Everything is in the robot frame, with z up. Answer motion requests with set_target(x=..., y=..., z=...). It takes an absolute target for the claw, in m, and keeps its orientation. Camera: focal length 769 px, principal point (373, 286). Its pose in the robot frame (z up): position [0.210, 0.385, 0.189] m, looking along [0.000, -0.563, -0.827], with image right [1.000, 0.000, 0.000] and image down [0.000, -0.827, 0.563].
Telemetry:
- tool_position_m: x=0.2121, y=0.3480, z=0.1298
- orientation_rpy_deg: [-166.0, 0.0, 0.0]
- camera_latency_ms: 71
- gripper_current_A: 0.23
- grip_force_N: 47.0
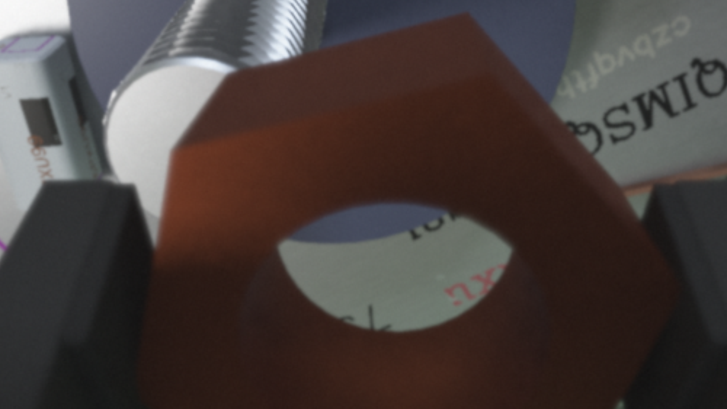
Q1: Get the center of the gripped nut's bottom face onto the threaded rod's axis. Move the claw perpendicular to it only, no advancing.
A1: set_target(x=0.1887, y=0.3480, z=0.1298)
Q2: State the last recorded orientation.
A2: [-166.0, 0.0, 0.0]
